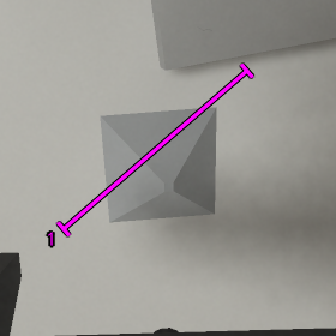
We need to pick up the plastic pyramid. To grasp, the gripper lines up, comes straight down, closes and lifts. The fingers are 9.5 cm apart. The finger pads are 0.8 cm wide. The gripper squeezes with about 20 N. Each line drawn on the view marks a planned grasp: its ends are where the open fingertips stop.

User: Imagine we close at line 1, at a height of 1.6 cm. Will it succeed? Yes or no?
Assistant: No
